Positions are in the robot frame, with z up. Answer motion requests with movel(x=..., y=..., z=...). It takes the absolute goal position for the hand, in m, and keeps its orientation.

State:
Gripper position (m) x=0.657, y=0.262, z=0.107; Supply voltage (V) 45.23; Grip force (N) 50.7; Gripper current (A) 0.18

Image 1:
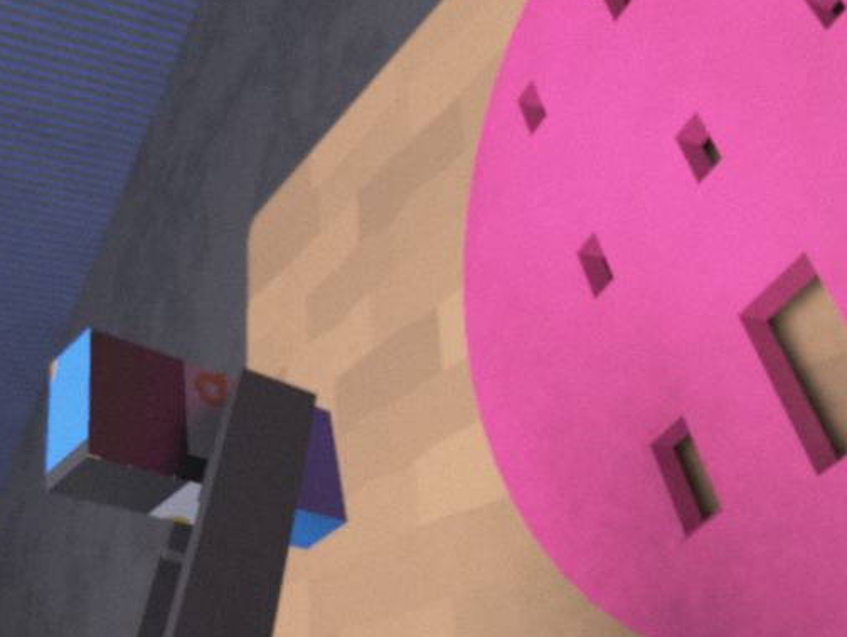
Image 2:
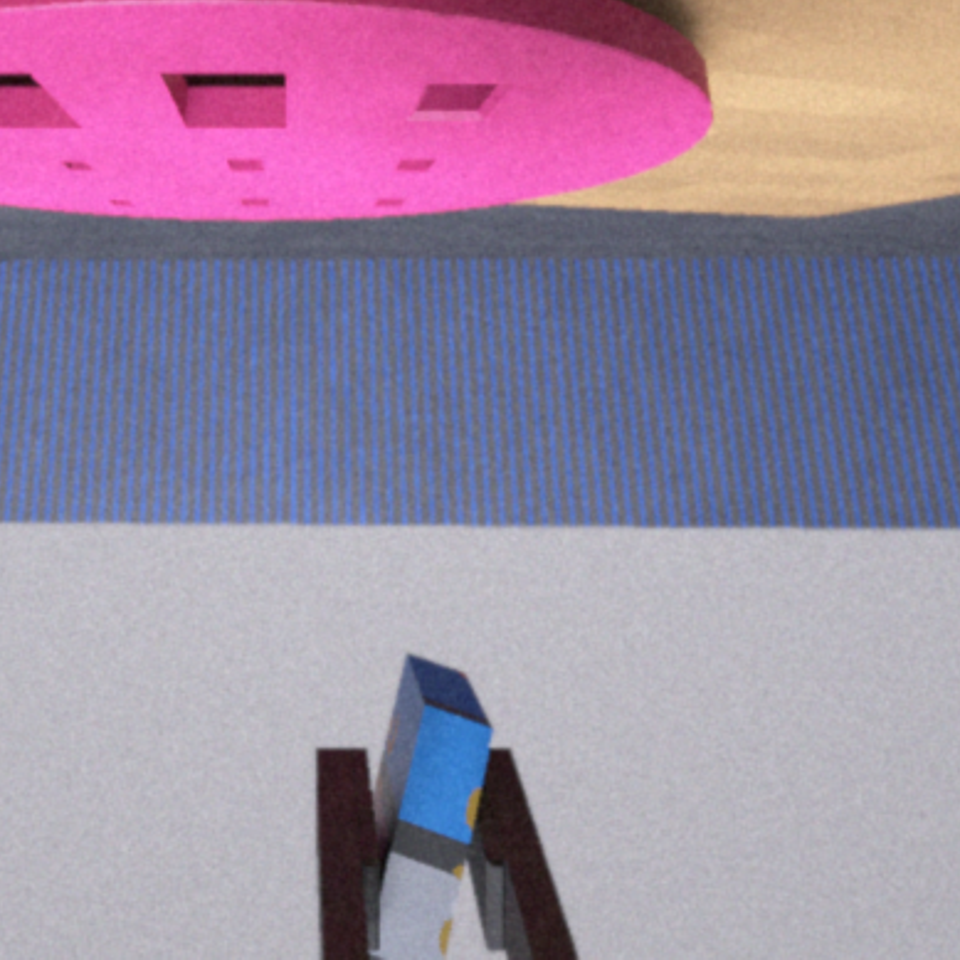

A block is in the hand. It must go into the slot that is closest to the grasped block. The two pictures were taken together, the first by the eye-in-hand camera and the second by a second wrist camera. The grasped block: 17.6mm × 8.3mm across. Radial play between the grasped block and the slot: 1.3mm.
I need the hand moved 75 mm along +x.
movel(x=0.732, y=0.262, z=0.107)
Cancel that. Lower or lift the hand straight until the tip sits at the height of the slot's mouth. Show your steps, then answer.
Now at x=0.657, y=0.262, z=0.107
Move by x=0.000, y=0.000, z=-0.079
x: 0.657 + 0.000 = 0.657
y: 0.262 + 0.000 = 0.262
z: 0.107 - 0.079 = 0.028
Final answer: movel(x=0.657, y=0.262, z=0.028)
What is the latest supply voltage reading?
45.23 V
